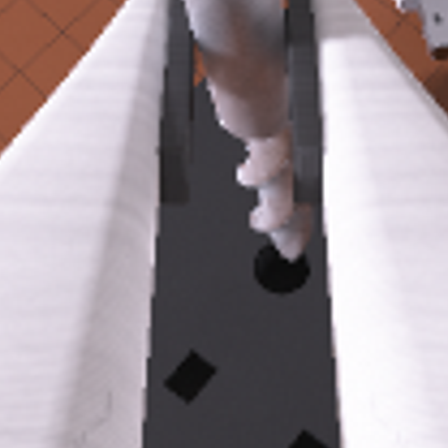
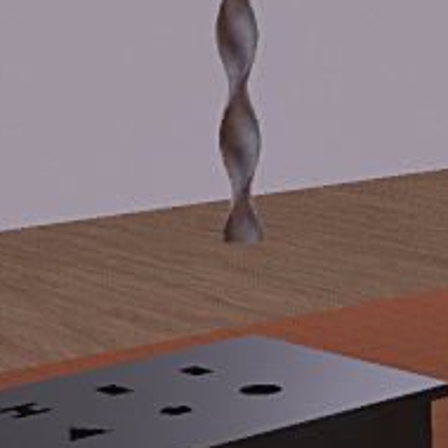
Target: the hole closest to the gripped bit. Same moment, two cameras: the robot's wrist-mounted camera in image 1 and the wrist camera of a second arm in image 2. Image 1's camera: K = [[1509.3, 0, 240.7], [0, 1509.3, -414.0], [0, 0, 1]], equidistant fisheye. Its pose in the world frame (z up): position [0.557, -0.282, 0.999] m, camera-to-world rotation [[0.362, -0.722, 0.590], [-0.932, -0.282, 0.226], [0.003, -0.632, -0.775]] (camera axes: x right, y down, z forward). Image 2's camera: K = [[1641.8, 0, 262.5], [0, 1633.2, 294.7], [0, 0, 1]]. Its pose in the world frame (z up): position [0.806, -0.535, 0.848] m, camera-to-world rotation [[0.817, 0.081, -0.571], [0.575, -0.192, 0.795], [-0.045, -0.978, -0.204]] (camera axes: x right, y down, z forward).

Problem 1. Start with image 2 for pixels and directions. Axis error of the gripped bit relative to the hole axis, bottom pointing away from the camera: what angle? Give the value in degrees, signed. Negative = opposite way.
-5
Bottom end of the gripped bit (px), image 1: [284, 232]
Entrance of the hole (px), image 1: [281, 267]
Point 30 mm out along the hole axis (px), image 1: [287, 219]
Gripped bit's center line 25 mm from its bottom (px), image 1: [273, 183]
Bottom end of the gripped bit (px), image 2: [242, 241]
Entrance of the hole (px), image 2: [260, 389]
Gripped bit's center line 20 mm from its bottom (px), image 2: [240, 144]
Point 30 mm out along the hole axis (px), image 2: [253, 248]
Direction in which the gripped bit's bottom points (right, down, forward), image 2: [0.03, 0.99, 0.12]
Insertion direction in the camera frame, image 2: [0.05, 0.98, 0.20]
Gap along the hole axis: 31.3 mm
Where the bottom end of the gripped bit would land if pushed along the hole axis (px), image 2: [250, 388]
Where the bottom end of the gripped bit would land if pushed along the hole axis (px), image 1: [278, 281]
